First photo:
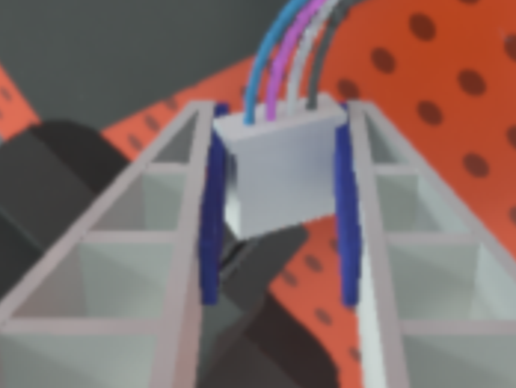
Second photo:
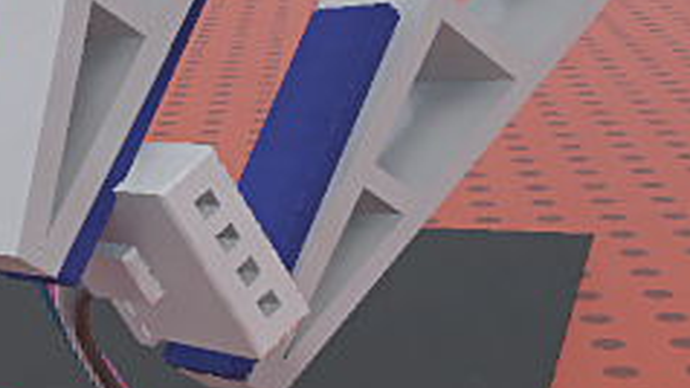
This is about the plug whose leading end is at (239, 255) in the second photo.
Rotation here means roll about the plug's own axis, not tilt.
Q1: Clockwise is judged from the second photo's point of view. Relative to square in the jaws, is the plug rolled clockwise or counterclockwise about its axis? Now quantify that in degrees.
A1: clockwise, 25 deg
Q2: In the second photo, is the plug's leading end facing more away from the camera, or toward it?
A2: toward
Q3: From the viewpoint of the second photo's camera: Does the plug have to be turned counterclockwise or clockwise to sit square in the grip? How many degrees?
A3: counterclockwise, 25 deg
